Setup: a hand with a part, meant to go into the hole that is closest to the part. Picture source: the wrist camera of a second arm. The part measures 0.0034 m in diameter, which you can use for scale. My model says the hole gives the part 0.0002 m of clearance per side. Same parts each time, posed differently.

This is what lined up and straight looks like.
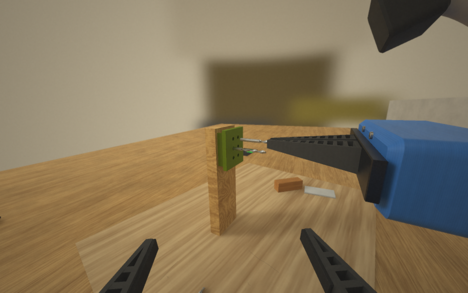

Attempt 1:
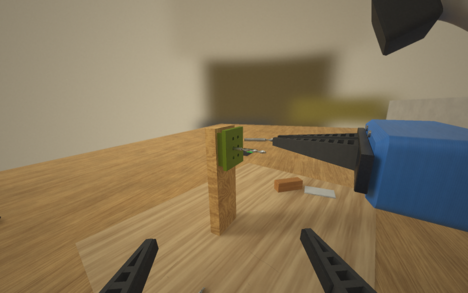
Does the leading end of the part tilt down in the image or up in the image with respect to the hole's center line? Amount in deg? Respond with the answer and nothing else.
Down, 5 degrees
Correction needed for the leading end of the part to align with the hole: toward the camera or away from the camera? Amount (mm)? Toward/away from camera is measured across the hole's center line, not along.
Toward, 3 mm
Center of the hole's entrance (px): [233, 138]
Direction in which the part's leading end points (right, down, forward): [-0.98, -0.02, 0.21]

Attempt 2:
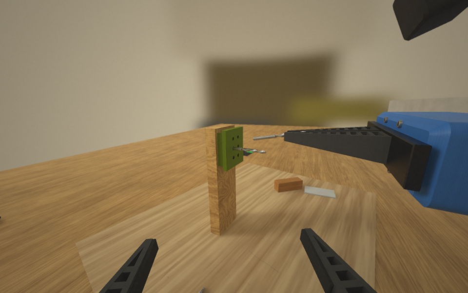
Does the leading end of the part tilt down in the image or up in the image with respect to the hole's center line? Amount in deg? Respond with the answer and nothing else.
Down, 12 degrees
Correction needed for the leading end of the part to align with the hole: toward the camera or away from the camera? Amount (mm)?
0 mm
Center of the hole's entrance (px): [233, 138]
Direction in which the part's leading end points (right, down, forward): [-0.92, 0.10, 0.38]
